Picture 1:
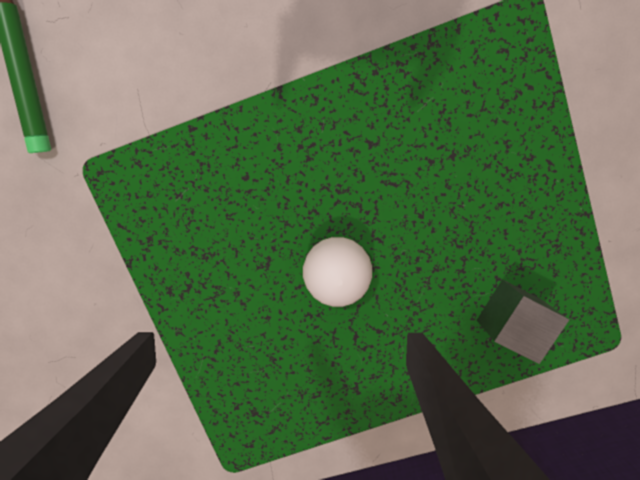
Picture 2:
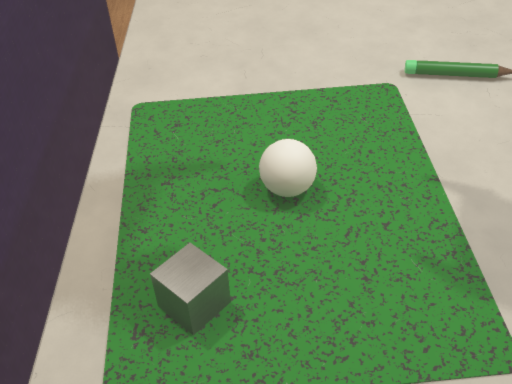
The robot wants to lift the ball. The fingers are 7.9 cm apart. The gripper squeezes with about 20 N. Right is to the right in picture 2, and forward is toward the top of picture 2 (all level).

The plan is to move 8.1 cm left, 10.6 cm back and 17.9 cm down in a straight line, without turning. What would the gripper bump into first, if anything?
The steel cube
